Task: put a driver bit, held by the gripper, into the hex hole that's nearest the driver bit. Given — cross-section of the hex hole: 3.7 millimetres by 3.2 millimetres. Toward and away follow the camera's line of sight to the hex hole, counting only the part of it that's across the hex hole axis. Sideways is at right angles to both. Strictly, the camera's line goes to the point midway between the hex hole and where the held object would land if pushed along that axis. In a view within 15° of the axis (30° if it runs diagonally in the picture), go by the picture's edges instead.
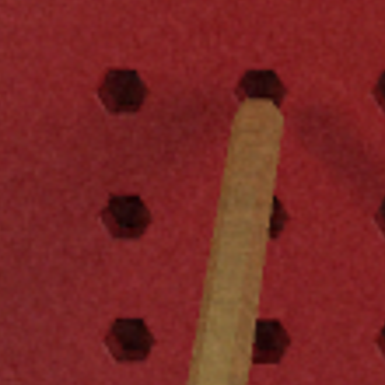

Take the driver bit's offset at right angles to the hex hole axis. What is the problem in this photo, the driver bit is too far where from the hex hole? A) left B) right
B

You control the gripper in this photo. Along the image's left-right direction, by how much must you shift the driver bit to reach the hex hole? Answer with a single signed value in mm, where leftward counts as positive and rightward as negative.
+1 mm

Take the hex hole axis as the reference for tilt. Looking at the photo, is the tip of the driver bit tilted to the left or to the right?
To the left.

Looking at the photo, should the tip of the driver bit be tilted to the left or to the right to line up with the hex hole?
To the right.

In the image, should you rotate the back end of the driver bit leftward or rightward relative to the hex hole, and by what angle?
Leftward, 11.3°

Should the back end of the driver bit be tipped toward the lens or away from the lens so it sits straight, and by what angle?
Toward the lens, 11.8°

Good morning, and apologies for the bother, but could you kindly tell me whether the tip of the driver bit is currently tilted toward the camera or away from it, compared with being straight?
Toward

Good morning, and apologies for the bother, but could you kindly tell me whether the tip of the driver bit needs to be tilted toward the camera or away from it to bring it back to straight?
Away
